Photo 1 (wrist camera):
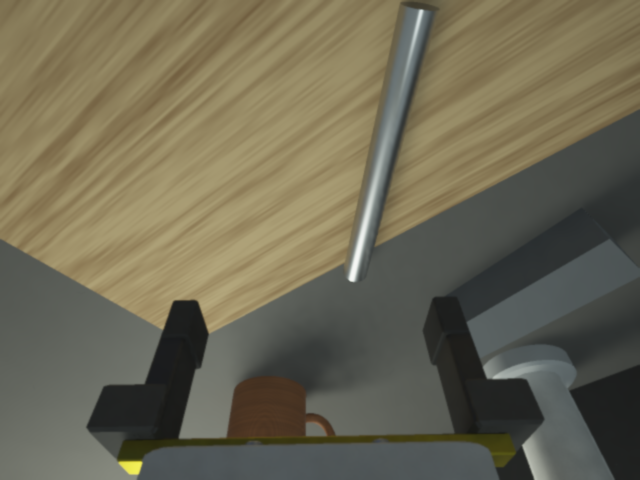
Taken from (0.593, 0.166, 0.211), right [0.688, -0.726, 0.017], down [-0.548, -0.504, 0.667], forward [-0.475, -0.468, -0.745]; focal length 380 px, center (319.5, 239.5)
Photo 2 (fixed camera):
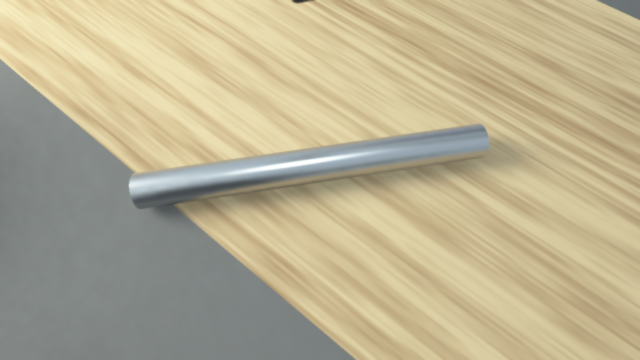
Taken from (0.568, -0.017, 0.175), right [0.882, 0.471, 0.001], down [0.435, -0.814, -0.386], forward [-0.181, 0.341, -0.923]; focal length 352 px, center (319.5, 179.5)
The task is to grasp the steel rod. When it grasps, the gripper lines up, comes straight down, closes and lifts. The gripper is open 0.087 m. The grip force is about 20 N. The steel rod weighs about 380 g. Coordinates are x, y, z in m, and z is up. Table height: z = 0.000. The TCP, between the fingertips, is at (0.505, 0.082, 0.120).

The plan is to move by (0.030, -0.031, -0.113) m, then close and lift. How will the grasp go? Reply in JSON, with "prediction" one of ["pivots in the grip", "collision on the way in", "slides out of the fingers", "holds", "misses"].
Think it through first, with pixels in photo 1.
Open fingertips: (314, 164) and (455, 163)
Their height above the table: 0.007 m
Way in: clear.
The fingers overlap it by 0.011 m from their tips.
Width at the pads: 0.019 m
Once gripped, the pads press on it head-on.
Weight: about 380 g
Center of mass: (379, 173), 0.005 m horizontally from the middle of where it's gripped
The pads can hold that.
Answer: {"prediction": "holds"}
